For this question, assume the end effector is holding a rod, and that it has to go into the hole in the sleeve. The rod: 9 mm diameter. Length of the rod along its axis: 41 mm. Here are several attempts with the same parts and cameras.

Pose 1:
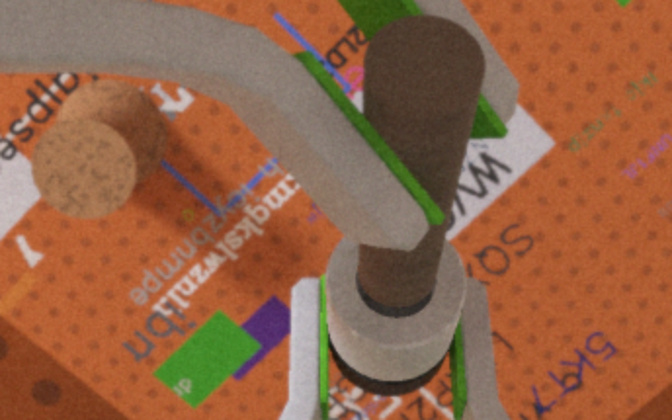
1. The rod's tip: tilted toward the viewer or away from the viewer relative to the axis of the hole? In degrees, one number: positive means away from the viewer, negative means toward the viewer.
0
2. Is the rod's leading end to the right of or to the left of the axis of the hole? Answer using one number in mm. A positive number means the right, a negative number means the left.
0.0
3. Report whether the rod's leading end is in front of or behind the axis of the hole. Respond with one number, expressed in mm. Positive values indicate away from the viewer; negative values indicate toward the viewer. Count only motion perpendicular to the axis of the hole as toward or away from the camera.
0.0
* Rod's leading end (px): (397, 270)

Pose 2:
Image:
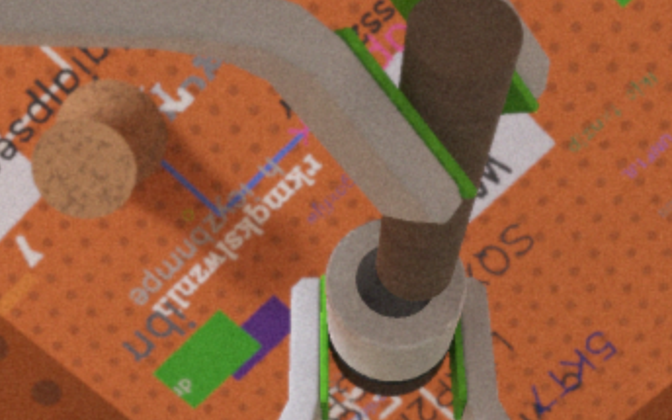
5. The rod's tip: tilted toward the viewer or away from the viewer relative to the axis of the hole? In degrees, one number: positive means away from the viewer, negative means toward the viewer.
-4
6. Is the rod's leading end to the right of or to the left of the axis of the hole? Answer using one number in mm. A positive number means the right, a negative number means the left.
1.9
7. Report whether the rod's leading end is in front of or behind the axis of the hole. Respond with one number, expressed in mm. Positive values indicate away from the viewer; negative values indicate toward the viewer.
1.4
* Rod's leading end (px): (414, 265)

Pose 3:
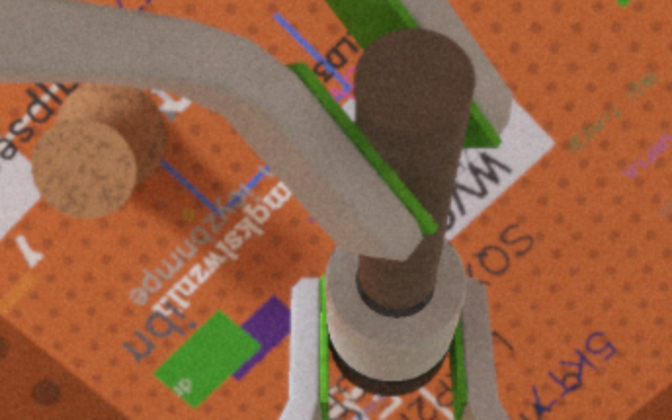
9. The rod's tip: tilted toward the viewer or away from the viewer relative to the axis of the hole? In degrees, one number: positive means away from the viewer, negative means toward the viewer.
1
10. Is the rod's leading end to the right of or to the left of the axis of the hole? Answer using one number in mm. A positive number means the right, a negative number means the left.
0.1
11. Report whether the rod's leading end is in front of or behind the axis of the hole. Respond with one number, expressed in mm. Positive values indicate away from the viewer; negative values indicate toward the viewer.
0.1
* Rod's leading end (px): (397, 271)
